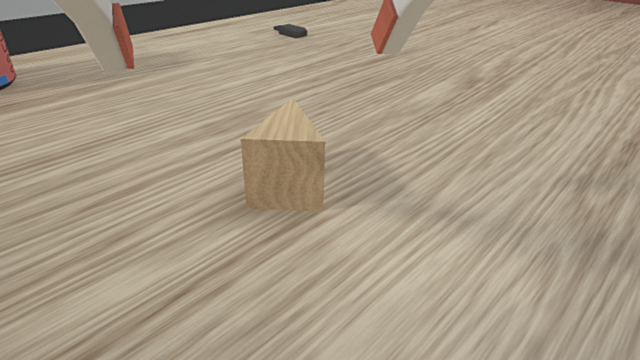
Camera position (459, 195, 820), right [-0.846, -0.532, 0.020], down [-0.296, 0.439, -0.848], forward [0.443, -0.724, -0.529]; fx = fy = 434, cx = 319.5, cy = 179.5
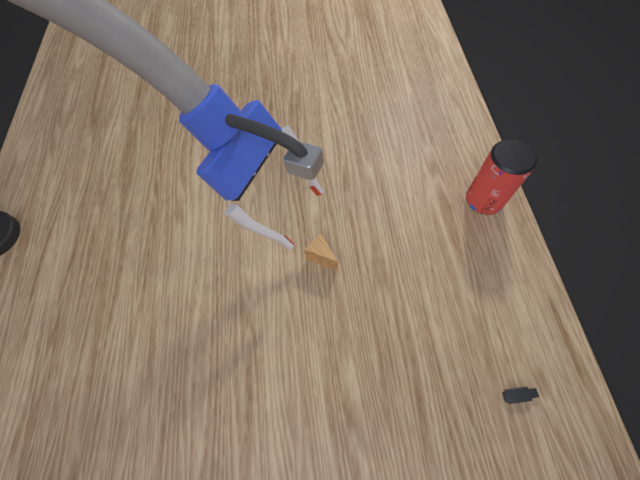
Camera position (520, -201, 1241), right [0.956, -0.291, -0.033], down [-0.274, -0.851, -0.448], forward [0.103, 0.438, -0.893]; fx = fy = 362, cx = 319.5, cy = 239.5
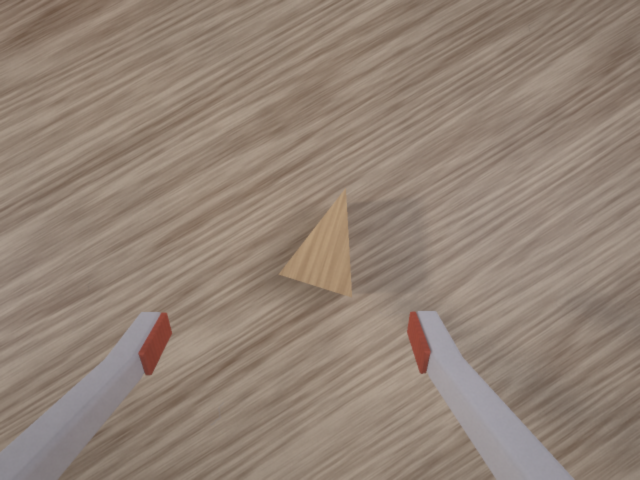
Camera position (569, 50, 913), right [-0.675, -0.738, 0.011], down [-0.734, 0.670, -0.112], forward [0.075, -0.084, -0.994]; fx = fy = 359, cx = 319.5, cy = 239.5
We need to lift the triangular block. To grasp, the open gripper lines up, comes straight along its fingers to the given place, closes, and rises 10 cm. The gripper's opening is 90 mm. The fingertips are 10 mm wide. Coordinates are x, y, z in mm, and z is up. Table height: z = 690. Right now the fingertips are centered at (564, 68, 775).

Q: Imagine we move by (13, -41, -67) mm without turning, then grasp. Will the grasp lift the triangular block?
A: Yes.

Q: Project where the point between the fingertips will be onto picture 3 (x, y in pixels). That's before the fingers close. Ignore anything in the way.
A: (336, 243)

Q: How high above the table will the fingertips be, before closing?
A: 18 mm

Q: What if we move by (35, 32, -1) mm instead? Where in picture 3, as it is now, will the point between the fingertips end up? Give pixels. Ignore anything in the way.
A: (166, 311)

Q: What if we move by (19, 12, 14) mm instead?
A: (223, 307)
